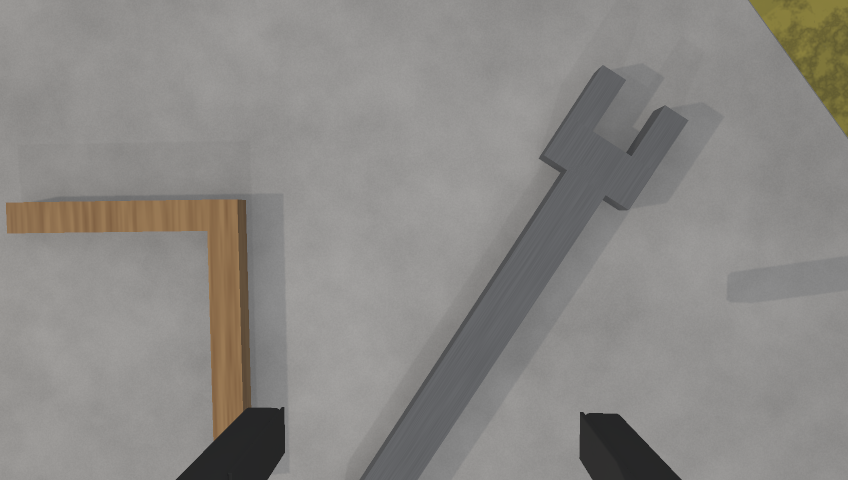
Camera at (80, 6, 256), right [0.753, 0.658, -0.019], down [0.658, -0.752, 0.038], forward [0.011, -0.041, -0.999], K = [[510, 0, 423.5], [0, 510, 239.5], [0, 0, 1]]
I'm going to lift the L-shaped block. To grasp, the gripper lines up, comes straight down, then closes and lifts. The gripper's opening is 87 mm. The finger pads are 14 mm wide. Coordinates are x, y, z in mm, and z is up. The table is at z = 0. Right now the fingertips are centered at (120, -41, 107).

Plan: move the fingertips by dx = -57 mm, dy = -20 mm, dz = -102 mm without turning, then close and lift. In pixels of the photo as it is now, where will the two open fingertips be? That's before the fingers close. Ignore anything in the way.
(231, 300) and (406, 303)

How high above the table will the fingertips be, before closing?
5 mm

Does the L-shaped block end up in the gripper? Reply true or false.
false

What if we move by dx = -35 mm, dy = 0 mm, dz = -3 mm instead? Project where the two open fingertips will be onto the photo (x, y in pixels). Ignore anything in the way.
(201, 351) and (490, 355)

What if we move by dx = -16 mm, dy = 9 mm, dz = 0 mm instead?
(262, 372) and (557, 376)

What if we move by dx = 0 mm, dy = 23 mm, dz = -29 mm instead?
(350, 348) and (599, 352)

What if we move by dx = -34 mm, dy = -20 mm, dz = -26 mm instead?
(196, 378) and (446, 382)
